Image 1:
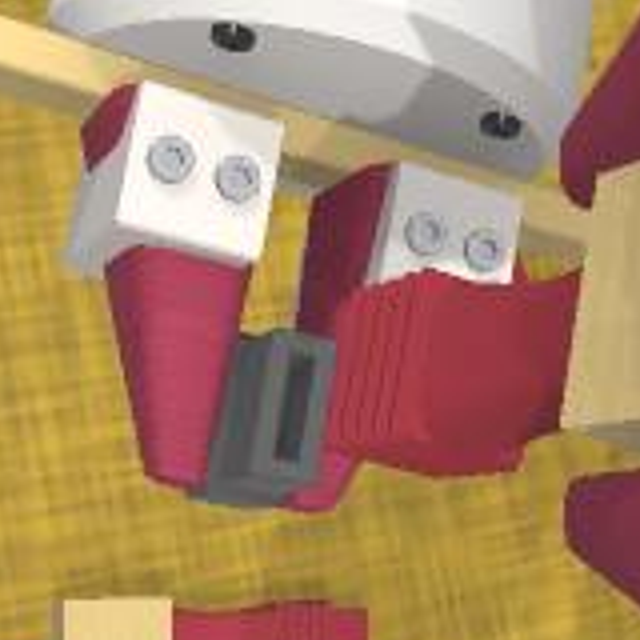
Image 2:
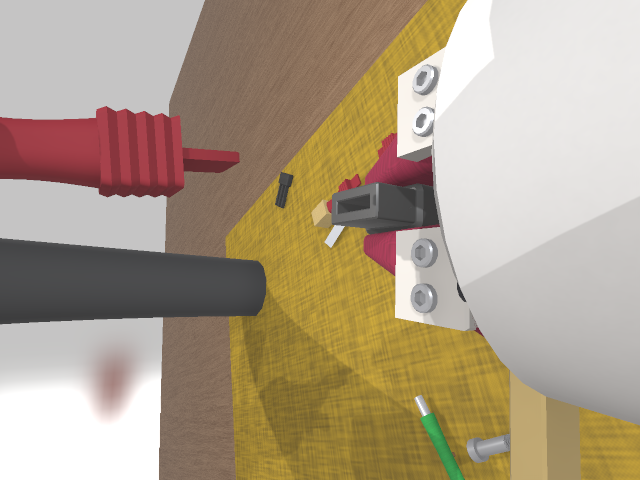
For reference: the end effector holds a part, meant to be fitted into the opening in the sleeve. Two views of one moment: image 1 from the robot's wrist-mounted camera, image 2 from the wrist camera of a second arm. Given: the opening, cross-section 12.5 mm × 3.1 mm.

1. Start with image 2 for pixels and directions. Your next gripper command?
Tilt the part's rear end 7° up in the image, pivoting on its tip. Move the part 4.6 mm down in the image and 4.9 mm closer to the camera. Then guide it straight in.
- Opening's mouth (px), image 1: (295, 406)
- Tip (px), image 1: (341, 395)
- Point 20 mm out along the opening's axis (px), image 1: (363, 384)
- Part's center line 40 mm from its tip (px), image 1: (608, 345)
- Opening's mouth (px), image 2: (352, 204)
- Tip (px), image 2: (230, 163)
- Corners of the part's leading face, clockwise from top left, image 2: (221, 164), (239, 152), (239, 162), (222, 172)
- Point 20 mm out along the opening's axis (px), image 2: (276, 193)
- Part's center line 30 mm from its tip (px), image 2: (48, 152)
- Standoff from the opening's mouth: 29.1 mm
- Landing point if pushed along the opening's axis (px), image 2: (343, 184)
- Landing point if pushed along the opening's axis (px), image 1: (244, 426)
